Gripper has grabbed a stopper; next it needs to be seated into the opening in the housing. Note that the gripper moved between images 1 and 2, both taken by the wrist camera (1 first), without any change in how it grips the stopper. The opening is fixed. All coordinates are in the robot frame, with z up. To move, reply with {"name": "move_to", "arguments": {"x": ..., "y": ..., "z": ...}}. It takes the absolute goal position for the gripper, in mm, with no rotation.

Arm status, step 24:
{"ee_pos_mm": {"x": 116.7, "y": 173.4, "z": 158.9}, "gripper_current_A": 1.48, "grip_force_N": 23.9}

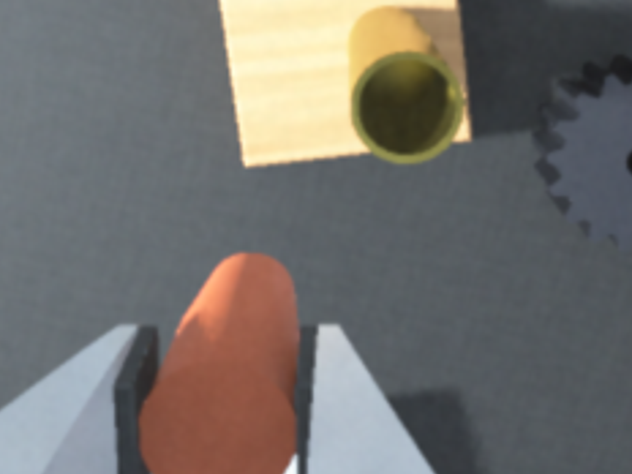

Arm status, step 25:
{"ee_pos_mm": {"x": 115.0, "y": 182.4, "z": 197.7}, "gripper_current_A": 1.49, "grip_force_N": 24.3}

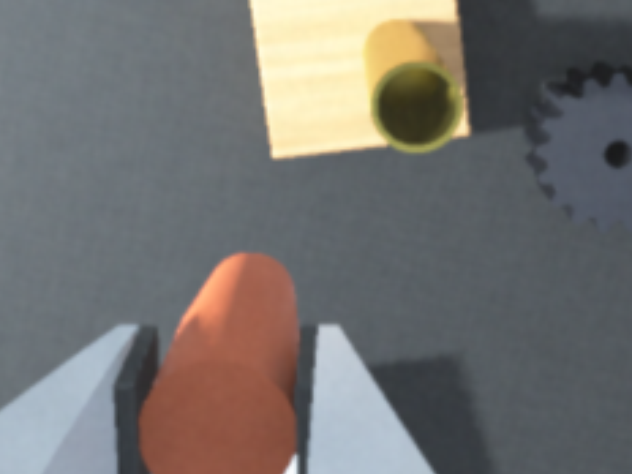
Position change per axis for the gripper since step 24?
{"x": -1.7, "y": 9.0, "z": 38.8}

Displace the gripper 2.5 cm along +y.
{"name": "move_to", "arguments": {"x": 115.0, "y": 207.4, "z": 197.7}}

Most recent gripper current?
1.49 A
